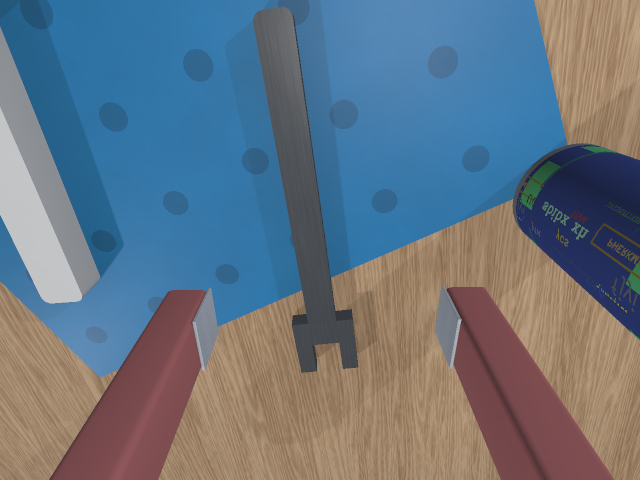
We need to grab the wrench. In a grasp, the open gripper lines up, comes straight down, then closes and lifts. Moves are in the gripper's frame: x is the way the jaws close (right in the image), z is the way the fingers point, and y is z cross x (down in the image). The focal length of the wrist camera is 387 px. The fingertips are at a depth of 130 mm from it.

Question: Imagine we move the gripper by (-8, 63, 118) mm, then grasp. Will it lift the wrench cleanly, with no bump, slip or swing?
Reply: Yes

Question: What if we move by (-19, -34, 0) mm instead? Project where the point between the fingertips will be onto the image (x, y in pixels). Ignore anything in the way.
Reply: (261, 217)

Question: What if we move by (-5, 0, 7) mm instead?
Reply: (312, 298)

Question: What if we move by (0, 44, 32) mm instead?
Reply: (326, 345)

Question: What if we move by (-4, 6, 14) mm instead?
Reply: (315, 299)

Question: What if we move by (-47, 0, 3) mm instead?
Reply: (189, 305)

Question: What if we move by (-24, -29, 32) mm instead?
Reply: (262, 195)

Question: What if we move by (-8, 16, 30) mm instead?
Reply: (307, 298)
